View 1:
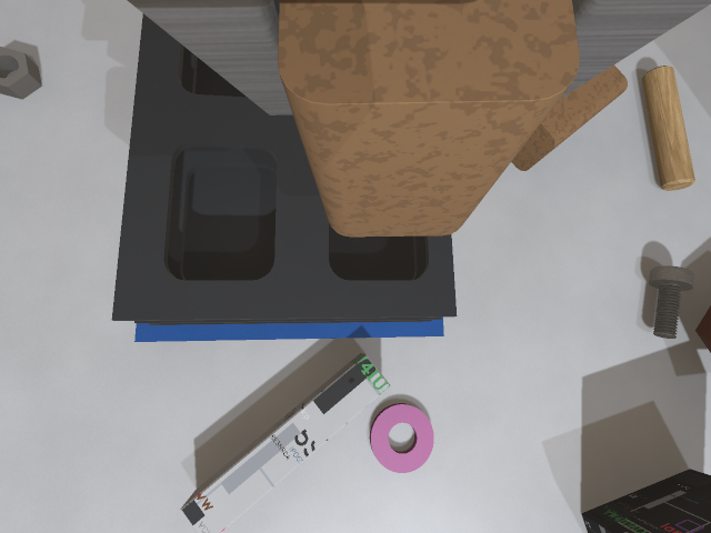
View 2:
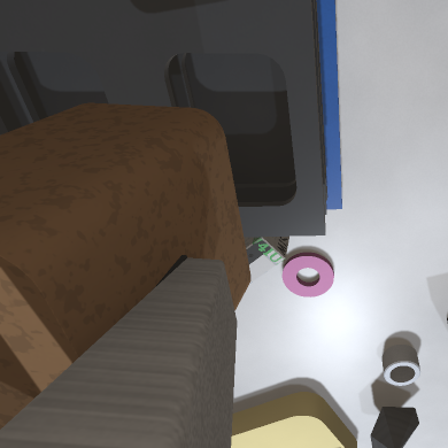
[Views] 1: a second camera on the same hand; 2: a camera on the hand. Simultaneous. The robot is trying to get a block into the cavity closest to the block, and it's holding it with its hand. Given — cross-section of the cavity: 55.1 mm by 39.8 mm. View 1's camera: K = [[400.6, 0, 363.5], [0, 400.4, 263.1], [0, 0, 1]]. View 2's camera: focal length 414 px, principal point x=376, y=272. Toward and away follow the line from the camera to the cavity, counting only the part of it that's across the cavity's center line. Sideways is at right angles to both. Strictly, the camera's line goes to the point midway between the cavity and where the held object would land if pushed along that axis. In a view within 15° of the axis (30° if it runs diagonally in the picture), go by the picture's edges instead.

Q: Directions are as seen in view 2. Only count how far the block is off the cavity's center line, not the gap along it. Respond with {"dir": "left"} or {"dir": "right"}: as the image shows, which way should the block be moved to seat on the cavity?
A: {"dir": "right"}

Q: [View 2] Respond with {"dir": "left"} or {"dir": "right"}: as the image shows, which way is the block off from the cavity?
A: {"dir": "left"}

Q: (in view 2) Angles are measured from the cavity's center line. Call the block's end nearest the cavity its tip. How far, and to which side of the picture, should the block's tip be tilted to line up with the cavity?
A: 8° to the left

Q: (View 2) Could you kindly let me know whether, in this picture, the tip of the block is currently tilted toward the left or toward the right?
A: The tip is tilted toward the right.
